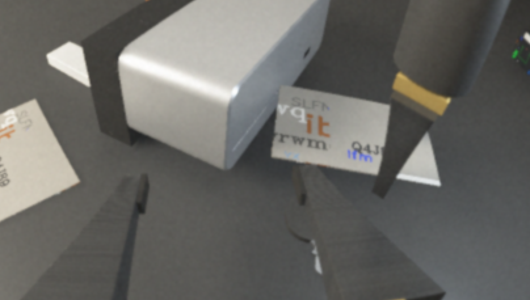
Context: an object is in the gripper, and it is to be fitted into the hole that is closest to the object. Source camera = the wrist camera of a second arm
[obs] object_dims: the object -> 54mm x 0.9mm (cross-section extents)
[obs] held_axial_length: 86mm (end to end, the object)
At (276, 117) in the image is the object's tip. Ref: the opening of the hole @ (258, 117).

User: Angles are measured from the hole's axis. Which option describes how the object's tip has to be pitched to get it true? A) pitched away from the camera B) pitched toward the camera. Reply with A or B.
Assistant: A
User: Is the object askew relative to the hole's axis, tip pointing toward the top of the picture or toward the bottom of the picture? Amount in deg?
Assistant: down, 12.3°
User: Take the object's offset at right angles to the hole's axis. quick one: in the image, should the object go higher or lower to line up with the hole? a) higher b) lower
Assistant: b
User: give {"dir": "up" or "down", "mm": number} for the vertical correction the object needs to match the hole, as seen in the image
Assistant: {"dir": "down", "mm": 3.3}
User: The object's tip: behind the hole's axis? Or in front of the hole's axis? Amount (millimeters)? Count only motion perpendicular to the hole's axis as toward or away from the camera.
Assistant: Unclear from this view: probably between 8.0 mm in front and 3.0 mm behind. A closer look or another angle would help.
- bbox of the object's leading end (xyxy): [271, 86, 279, 154]
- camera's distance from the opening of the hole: 20.1 cm
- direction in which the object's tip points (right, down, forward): [-0.98, -0.17, 0.13]
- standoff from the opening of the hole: 9.0 mm
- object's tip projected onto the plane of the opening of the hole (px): (260, 111)
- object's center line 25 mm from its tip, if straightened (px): (321, 136)
